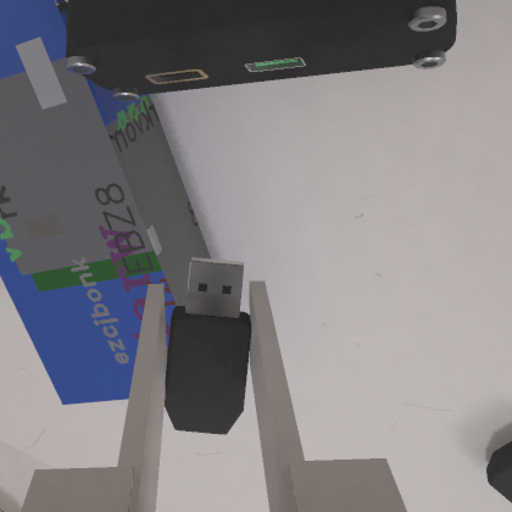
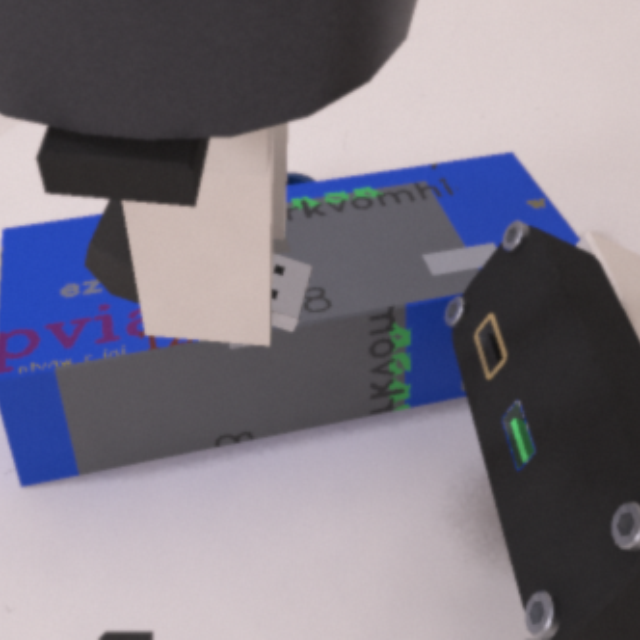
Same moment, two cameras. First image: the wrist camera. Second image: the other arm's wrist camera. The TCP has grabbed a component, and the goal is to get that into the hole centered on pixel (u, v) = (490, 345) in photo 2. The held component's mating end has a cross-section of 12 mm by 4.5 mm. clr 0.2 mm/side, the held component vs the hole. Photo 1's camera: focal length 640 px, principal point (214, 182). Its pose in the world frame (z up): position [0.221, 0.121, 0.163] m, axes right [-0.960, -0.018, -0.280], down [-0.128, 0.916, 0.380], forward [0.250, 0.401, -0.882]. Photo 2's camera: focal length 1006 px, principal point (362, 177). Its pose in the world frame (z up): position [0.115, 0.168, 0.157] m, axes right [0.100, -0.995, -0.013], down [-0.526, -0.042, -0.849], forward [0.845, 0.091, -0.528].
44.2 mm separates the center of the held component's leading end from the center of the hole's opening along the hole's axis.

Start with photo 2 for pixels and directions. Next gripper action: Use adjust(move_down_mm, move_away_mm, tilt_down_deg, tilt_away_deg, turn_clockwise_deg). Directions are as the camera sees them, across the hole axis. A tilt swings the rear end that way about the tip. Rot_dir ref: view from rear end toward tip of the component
adjust(-5.1, 9.2, -4, -14, -20)
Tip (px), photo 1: (217, 261)
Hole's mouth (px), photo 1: (176, 76)
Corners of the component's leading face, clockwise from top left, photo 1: (190, 256), (243, 261), (244, 265), (189, 260)
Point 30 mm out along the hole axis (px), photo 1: (175, 200)
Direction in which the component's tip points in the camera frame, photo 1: [0.10, -0.99, -0.06]
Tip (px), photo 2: (303, 298)
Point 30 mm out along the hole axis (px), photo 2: (363, 293)
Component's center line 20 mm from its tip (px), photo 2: (195, 263)
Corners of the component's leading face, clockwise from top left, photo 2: (313, 265), (299, 319), (292, 333), (306, 279)
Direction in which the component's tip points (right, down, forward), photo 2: [0.94, 0.33, 0.12]
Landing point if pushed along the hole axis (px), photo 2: (503, 379)
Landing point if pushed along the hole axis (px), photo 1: (216, 70)
